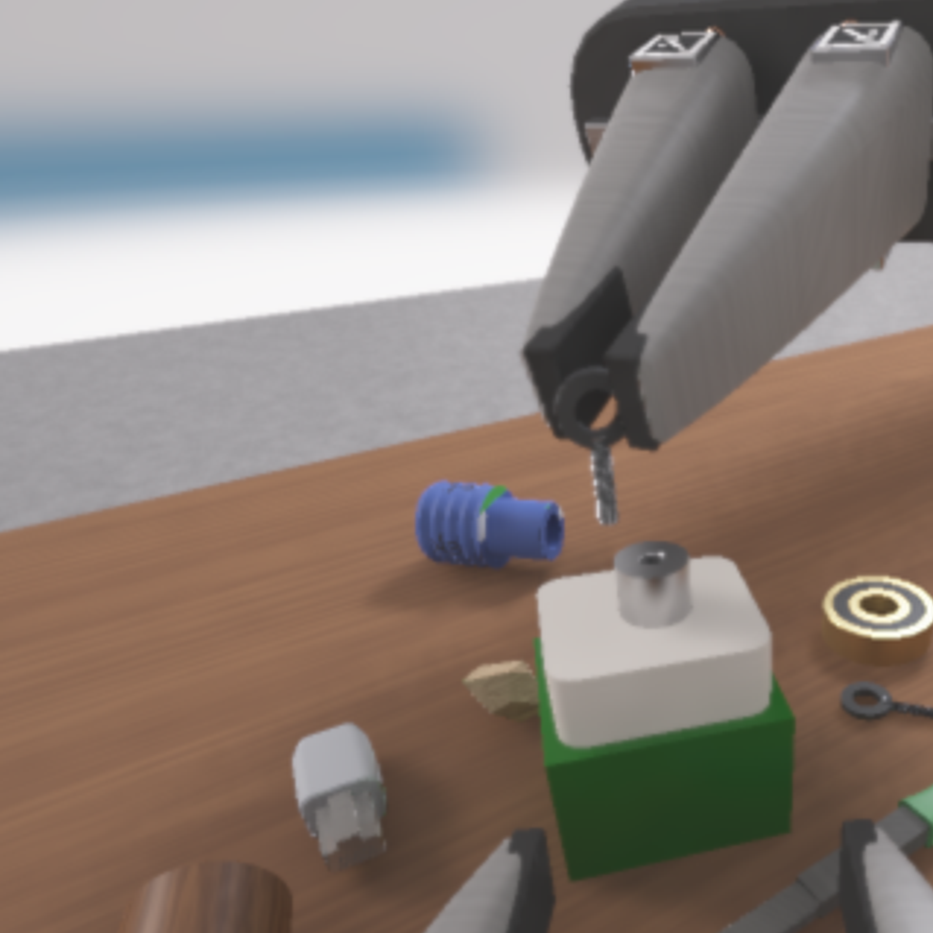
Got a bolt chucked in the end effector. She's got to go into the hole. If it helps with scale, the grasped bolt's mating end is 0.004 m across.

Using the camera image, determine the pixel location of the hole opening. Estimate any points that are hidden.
(651, 558)

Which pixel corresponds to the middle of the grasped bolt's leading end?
(609, 521)

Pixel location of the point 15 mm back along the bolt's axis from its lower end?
(600, 447)

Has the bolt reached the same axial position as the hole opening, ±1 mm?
No

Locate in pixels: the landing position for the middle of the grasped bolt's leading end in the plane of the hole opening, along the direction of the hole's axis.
(614, 567)

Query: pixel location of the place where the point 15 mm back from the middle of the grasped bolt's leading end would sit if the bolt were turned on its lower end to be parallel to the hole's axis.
(600, 447)

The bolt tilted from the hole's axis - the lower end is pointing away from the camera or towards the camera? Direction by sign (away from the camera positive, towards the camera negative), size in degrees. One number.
0

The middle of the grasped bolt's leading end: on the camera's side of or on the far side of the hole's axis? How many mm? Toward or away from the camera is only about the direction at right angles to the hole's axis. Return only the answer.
2.1 mm to the camera's side

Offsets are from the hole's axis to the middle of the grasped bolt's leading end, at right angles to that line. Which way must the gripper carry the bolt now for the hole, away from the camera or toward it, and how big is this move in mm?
Away from the camera, 2.1 mm.

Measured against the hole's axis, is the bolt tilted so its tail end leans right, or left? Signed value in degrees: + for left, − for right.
0

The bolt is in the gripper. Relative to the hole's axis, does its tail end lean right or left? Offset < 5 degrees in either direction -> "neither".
neither

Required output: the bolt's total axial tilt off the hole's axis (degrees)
0
